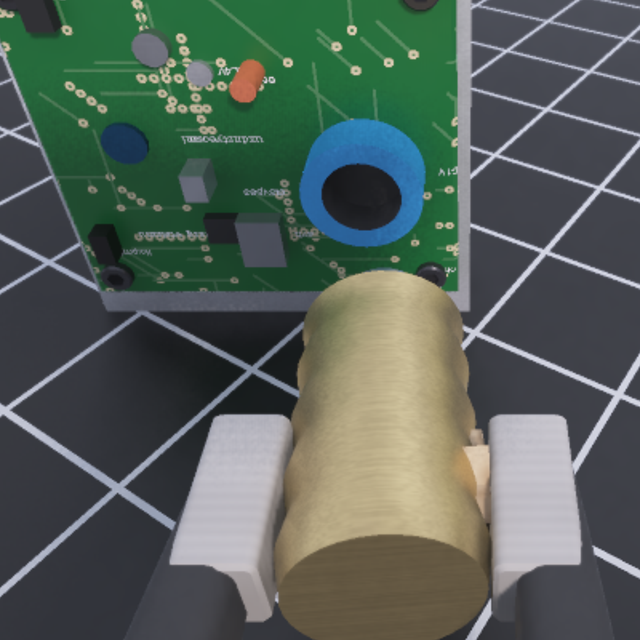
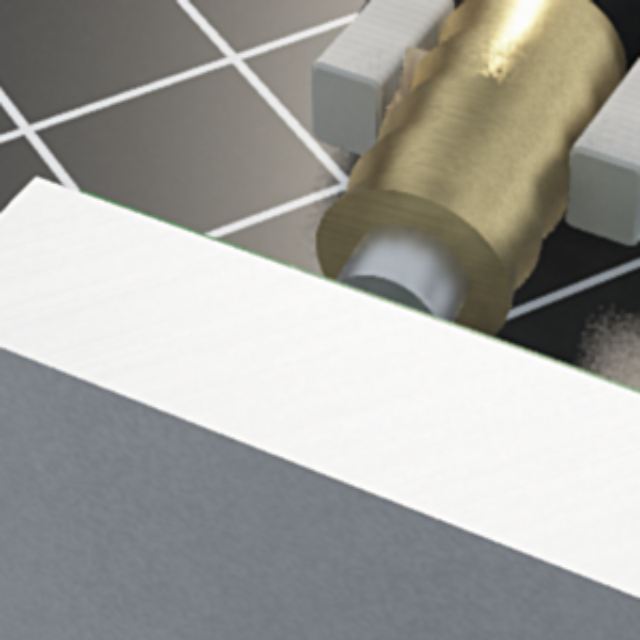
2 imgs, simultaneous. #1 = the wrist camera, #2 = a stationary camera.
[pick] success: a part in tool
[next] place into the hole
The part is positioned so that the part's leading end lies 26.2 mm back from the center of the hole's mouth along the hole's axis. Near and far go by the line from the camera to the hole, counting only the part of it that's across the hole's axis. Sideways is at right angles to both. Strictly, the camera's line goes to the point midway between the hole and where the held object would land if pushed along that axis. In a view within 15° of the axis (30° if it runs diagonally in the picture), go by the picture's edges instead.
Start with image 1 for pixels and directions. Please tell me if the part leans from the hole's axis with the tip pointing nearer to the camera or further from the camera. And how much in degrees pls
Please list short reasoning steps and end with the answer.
If it were straight, the part would be seen about 42° from end-on
It's seen about 39° from end-on
Its tail end leans 42 - 39 = 3° nearer to the camera, so its tip points further from the camera
=> further, 3°
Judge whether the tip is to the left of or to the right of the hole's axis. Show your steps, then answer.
Tip at (384, 301), hole at (361, 198)
Gap along the axis ≈ 26.2 mm
Pushed straight in, it lands at (396, 199)
Its miss has a component of 34.7 px to the right
Scale that way ≈ 5.85 px/mm
Offset = 34.7 / 5.85 = 5.9 mm
=> right
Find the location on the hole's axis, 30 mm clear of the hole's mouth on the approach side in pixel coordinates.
(339, 317)
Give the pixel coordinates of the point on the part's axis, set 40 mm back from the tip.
(384, 543)
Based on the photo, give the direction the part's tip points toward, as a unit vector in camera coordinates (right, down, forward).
[-0.09, -0.59, 0.80]
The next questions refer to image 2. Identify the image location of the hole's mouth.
(311, 501)
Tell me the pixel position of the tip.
(384, 319)
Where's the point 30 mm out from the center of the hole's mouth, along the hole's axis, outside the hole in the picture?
(453, 313)
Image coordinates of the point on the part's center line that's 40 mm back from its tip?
(522, 83)
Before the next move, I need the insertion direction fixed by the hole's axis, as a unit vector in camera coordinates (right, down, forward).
[-0.49, 0.64, -0.59]
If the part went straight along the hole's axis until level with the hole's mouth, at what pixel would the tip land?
(257, 482)
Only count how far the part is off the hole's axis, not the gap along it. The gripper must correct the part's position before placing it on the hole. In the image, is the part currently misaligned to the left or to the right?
To the left
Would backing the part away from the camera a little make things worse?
Yes
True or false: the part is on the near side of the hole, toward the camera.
False
